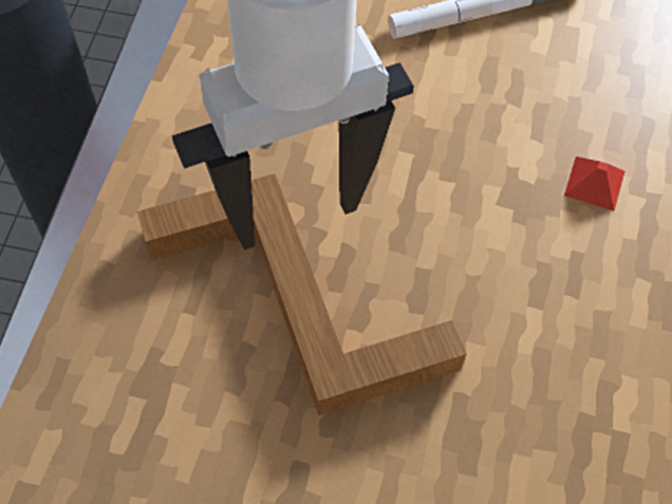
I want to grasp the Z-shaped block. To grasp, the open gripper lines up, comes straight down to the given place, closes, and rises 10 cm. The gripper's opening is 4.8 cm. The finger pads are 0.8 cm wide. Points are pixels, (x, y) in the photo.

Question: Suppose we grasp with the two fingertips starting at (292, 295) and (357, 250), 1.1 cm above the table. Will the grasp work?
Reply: No
